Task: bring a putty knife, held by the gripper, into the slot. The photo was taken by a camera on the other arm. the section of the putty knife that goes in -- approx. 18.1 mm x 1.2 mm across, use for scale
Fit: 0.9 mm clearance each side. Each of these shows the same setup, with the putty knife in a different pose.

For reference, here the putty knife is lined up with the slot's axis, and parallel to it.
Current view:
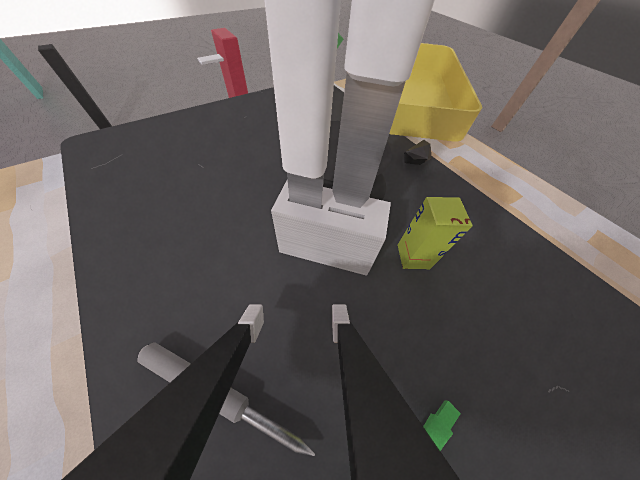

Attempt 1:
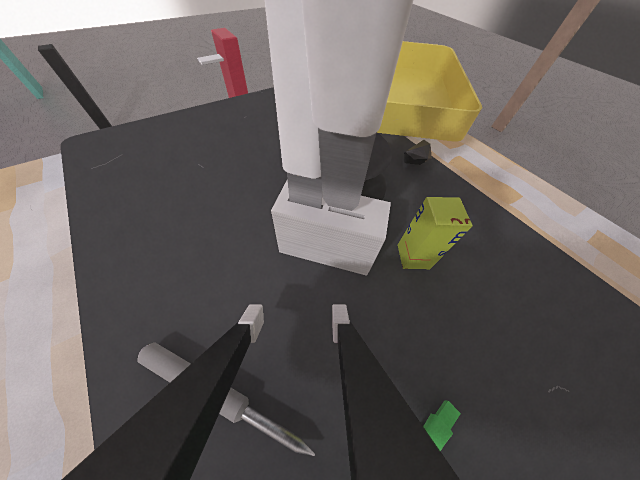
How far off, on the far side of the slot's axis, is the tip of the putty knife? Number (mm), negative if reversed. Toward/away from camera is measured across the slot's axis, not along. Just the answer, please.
+0.3

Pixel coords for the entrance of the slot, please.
(346, 213)

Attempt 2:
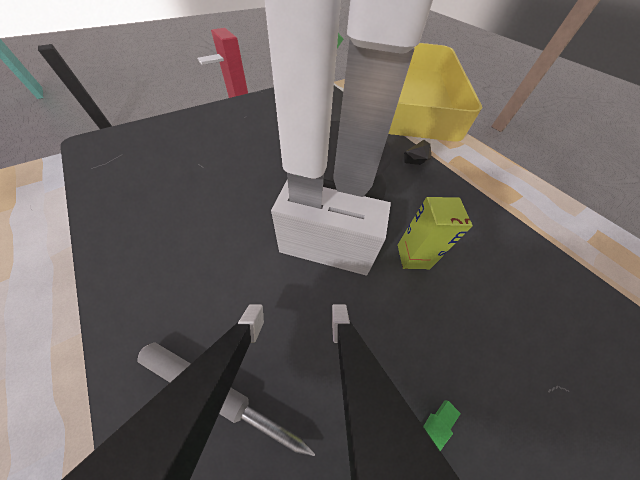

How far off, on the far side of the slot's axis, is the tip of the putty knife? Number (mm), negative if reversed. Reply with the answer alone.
0.0

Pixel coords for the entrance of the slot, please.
(346, 213)

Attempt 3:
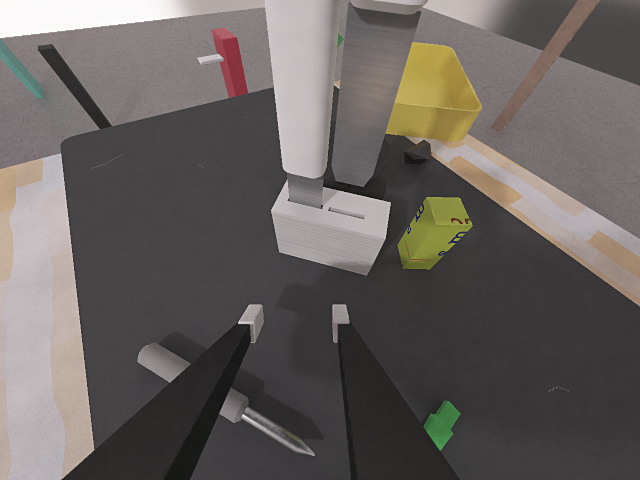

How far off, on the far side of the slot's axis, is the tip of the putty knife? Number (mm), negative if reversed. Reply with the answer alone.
-1.4

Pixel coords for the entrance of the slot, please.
(346, 213)
